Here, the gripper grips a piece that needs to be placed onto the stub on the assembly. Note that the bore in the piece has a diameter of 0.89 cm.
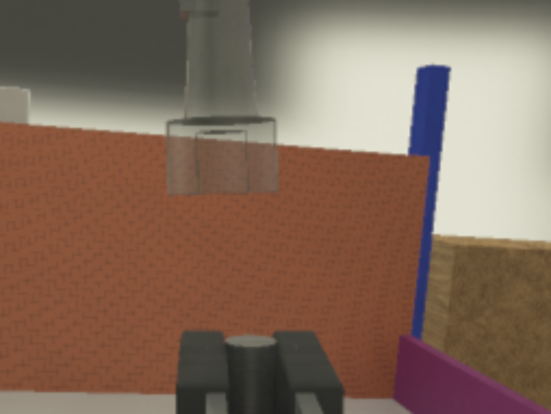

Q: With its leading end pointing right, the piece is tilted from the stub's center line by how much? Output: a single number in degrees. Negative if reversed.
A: +1

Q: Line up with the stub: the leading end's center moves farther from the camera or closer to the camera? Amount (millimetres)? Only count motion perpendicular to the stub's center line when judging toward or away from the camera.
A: 6 mm closer

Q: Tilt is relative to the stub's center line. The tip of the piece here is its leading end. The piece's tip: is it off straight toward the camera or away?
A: Toward, by 2°.

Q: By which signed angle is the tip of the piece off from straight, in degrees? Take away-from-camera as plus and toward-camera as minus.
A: -2°

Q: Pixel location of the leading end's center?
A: (222, 193)

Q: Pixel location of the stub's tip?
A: (250, 340)

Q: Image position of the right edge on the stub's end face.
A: (276, 341)

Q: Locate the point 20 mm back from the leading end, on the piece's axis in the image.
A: (220, 78)

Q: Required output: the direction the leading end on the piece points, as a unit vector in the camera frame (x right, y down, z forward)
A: [0.02, 1.00, 0.06]

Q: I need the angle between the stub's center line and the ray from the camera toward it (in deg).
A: 77

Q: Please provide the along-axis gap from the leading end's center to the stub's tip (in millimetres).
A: 25

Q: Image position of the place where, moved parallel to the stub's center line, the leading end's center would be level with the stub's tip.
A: (222, 332)

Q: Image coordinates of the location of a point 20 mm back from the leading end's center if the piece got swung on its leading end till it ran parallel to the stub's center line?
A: (223, 77)
